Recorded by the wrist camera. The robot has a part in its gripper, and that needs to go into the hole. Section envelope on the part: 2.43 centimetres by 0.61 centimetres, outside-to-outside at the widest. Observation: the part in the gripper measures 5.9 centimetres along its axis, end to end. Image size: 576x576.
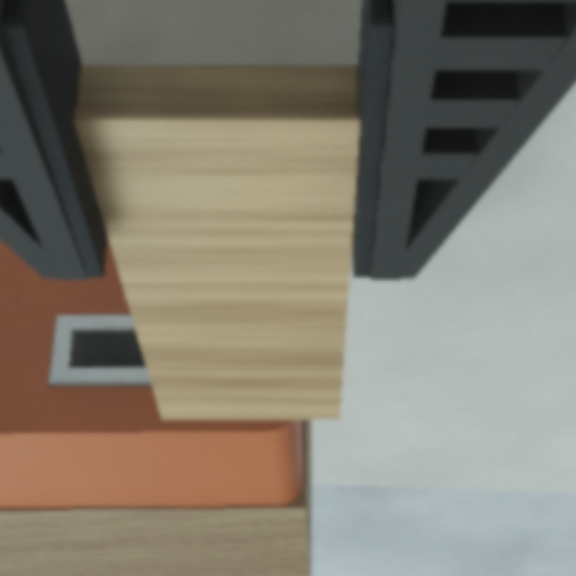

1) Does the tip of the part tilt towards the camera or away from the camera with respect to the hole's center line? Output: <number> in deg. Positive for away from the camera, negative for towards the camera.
+1.4

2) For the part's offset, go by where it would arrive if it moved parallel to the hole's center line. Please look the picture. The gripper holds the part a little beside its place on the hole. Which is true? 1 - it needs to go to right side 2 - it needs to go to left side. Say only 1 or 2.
2

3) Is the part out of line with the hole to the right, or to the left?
right
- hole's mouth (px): (151, 347)
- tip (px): (251, 399)
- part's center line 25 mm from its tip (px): (240, 301)

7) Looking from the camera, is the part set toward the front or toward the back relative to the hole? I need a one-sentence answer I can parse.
It is set toward the front.

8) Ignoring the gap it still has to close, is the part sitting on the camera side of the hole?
Yes
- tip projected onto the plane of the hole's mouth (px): (256, 427)
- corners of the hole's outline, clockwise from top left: (72, 329), (234, 327), (232, 364), (68, 366)
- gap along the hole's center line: 8.7 mm
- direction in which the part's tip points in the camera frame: [0.00, 0.40, 0.92]
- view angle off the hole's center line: 32.3°

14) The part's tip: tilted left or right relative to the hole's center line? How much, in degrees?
1.0° left

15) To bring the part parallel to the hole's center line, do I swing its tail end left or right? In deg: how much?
1.0° left
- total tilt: 1.7°
